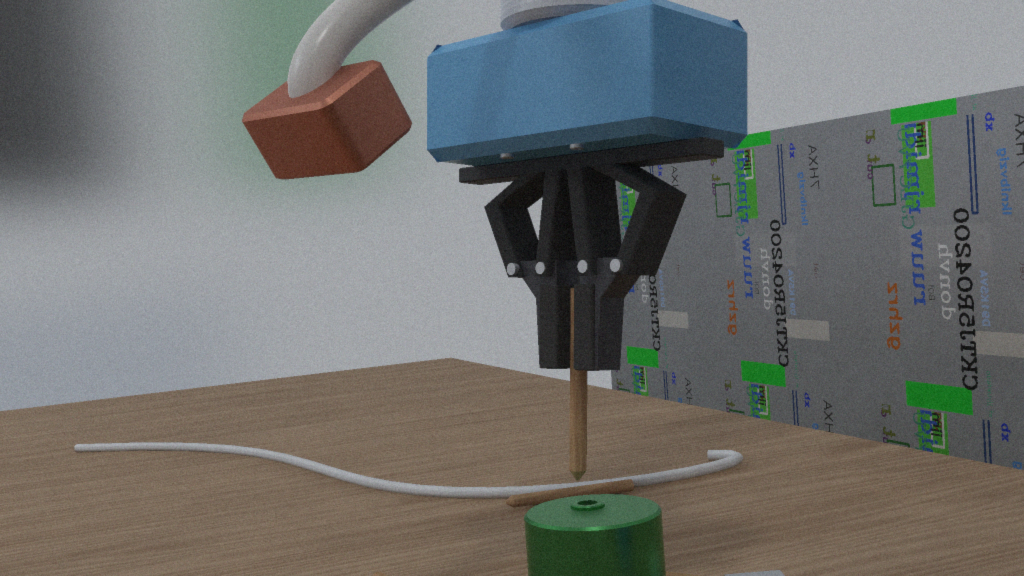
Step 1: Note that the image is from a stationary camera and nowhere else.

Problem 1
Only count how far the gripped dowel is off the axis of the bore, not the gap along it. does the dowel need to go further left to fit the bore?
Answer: no
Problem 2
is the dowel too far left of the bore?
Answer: yes
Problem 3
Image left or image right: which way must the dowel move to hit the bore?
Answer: Image right
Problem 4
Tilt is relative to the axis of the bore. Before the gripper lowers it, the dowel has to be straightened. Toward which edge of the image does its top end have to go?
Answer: Left
